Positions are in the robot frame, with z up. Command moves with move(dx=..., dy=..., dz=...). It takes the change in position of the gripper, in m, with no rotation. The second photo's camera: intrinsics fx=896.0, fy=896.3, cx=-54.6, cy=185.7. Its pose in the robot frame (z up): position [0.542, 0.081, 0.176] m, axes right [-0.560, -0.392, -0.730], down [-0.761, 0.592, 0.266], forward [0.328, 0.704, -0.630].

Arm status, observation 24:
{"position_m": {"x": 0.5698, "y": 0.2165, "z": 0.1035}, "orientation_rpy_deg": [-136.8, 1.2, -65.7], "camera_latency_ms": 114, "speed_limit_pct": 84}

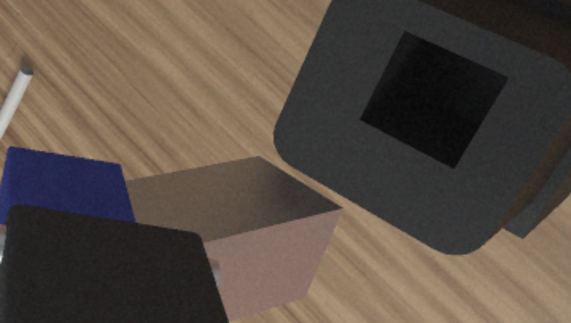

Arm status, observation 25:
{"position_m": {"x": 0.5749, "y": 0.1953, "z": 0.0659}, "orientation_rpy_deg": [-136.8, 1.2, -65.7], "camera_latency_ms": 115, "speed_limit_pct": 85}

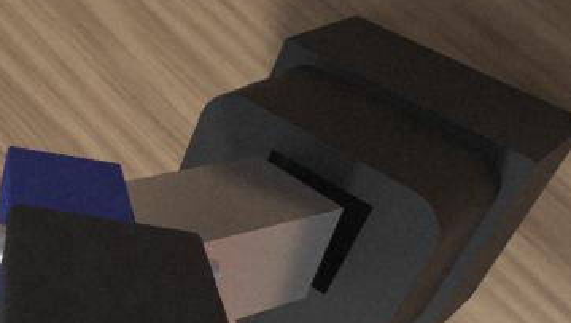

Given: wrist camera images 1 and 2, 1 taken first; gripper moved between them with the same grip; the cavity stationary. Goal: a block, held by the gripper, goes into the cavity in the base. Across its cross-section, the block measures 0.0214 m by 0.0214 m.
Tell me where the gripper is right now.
{"x": 0.5749, "y": 0.1953, "z": 0.0659}

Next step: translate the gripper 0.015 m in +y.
move(dx=0.0000, dy=0.0150, dz=0.0000)

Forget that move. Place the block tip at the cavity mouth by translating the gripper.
move(dx=-0.0011, dy=-0.0003, dz=-0.0050)
